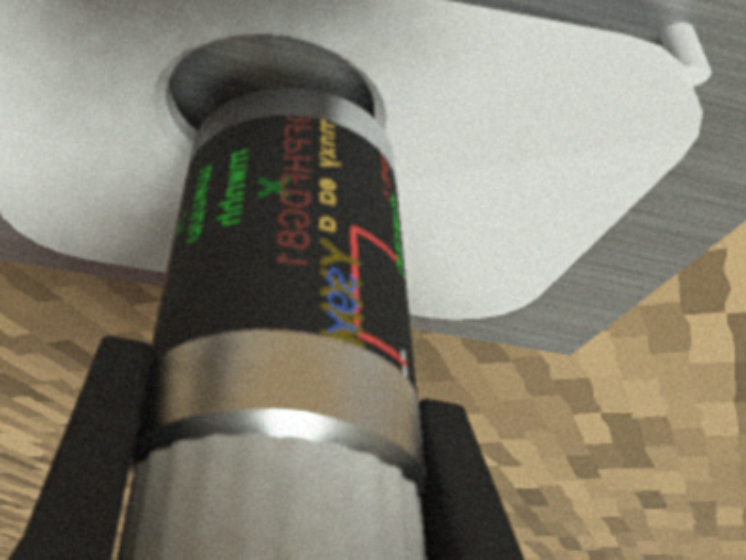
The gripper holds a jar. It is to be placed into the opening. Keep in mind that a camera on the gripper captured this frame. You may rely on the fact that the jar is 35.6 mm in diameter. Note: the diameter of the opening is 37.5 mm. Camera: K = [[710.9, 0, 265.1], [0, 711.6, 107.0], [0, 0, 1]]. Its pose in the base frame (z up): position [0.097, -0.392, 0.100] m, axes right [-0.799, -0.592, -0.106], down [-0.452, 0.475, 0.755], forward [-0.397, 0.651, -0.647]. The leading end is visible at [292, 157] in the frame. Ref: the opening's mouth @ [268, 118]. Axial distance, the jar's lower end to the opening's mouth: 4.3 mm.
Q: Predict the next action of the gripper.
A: Swing the jar's rear end 8° away from the camera, pivoting on its leading end. Move the jar 5.0 mm left and 4.7 mm toward the camera. Then push it straight in.
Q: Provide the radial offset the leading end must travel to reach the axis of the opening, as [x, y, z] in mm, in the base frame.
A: [6.8, -1.1, 0.0]
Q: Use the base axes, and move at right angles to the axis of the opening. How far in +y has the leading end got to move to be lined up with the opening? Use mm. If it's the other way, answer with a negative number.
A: -1.1
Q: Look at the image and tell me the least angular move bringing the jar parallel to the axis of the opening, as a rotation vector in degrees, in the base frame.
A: [-8, -3, 0]
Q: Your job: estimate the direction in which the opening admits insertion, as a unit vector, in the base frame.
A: [0.00, 0.00, -1.00]
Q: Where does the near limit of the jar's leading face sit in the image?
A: [301, 90]
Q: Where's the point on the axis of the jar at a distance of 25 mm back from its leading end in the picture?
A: [285, 275]
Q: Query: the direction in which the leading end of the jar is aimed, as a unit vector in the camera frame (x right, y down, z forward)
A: [0.07, -0.66, 0.75]
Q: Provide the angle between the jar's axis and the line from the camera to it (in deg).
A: 45
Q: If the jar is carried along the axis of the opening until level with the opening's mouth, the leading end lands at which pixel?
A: [294, 138]
